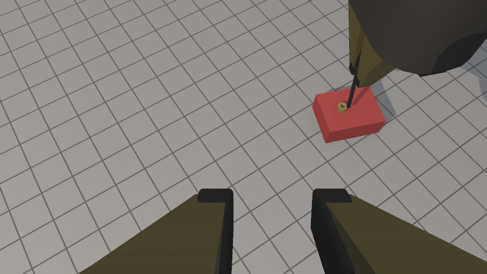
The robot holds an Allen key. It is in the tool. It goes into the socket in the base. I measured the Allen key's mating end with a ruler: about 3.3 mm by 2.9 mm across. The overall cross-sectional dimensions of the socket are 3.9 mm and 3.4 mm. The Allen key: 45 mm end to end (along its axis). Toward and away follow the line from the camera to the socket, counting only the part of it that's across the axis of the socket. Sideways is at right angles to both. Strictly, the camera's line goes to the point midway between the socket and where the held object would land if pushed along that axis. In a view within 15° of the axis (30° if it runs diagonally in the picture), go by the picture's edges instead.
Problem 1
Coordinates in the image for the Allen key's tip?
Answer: (348, 106)
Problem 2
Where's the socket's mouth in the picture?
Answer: (342, 106)
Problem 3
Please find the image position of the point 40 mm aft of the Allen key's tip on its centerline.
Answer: (357, 71)
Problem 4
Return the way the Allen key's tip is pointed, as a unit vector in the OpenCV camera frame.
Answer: [0.07, 0.54, 0.84]
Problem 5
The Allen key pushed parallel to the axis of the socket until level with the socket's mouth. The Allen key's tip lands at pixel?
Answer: (347, 108)
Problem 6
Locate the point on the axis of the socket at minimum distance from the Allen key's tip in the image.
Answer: (343, 104)
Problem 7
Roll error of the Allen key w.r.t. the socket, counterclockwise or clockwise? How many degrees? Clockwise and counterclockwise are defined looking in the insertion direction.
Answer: Can't tell exactly from this view: probably between 49 degrees clockwise and 18 degrees counterclockwise. I'd look again from closer, or from another side.
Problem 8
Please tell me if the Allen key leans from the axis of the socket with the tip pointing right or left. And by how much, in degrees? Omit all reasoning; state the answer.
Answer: right, 6 degrees
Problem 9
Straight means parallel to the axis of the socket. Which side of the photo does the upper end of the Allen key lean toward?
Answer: The left.
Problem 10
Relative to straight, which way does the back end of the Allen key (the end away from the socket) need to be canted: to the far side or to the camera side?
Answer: Camera side
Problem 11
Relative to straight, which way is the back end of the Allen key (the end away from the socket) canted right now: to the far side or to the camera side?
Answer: Far side
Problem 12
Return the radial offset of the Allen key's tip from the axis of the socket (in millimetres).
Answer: 4 mm
